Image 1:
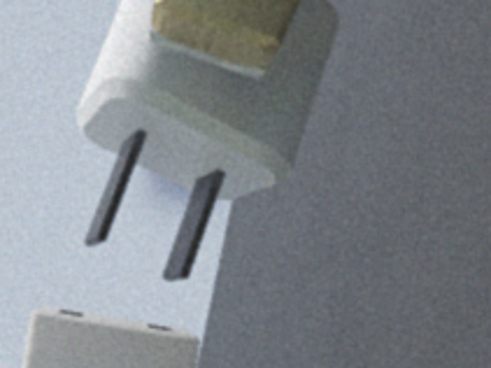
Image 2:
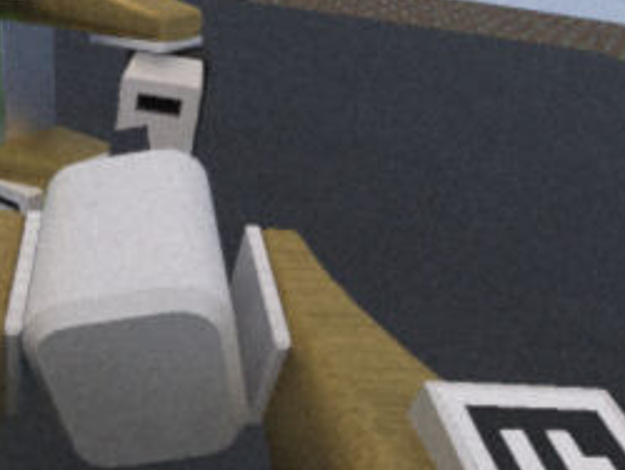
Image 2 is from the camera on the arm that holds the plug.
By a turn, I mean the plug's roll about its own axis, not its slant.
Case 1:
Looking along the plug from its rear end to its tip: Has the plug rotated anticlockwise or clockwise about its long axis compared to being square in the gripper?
Anticlockwise
